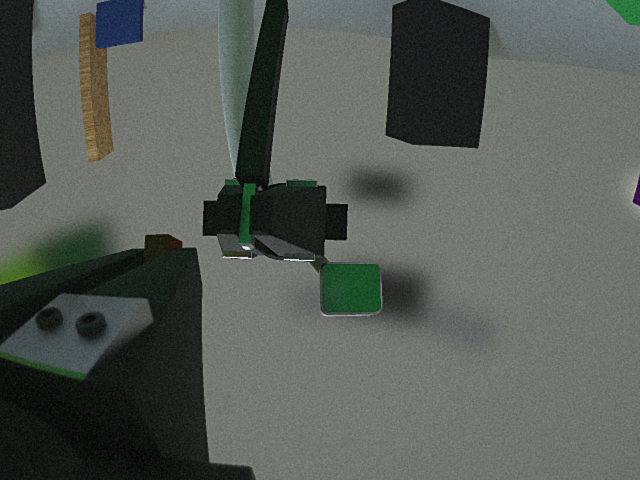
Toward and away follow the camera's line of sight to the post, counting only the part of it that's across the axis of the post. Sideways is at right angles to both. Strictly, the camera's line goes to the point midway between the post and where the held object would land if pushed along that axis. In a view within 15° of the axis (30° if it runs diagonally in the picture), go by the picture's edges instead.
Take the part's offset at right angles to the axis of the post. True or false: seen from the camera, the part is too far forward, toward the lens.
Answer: True
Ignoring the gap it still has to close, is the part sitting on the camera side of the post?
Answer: Yes
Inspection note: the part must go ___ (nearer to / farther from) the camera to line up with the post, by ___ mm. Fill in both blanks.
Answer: Farther from, 6.5 mm
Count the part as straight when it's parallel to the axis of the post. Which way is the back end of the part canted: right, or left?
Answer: It's canted right.
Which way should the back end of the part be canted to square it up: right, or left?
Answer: It should be canted left.
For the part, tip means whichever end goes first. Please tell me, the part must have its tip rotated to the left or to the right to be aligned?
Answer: To the right.
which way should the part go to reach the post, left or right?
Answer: right
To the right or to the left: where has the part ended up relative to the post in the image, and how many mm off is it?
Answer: To the left, 30.0 mm
